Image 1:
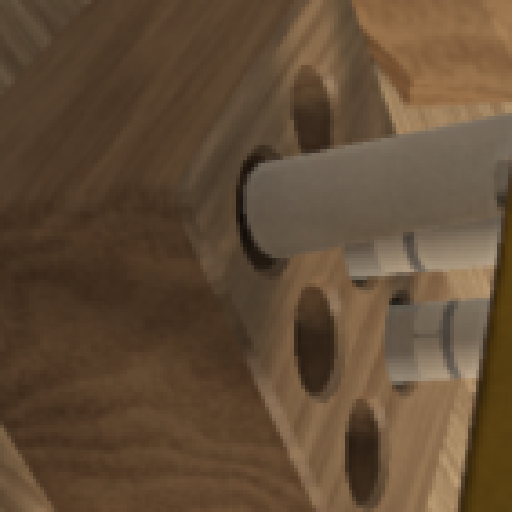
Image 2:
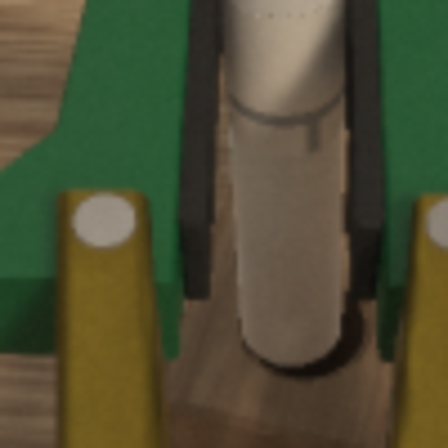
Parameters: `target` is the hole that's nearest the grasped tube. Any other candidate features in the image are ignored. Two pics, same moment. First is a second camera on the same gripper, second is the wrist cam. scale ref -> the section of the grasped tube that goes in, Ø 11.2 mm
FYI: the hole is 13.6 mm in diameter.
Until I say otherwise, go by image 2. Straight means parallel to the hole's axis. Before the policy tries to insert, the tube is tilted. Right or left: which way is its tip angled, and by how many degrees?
Right, 2 degrees
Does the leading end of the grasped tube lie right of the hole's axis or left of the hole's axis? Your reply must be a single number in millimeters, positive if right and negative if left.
-2
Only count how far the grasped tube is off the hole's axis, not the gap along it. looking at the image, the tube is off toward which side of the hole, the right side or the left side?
the left side
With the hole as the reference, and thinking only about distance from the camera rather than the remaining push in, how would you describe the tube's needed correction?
Further from the camera
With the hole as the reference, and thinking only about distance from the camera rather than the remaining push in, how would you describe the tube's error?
Closer to the camera than the target
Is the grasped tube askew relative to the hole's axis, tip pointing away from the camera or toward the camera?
toward
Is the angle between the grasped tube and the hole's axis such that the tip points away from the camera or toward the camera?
toward
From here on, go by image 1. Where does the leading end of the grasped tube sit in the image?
(265, 212)
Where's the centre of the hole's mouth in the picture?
(268, 211)
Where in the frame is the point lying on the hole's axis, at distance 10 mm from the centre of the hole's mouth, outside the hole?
(348, 203)
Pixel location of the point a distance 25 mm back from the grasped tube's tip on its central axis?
(472, 170)
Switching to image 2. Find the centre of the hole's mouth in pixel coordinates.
(305, 321)
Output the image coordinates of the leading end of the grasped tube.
(291, 328)
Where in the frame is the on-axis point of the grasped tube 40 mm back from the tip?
(285, 81)
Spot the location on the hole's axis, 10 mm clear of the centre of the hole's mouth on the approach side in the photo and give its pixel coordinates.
(307, 275)
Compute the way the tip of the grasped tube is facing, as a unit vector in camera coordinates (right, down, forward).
[0.06, 0.76, 0.65]
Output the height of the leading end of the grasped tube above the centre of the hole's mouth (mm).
1 mm
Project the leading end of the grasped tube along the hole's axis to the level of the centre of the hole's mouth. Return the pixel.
(291, 331)
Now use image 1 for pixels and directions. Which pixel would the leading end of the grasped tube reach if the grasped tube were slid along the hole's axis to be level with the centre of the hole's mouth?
(259, 212)
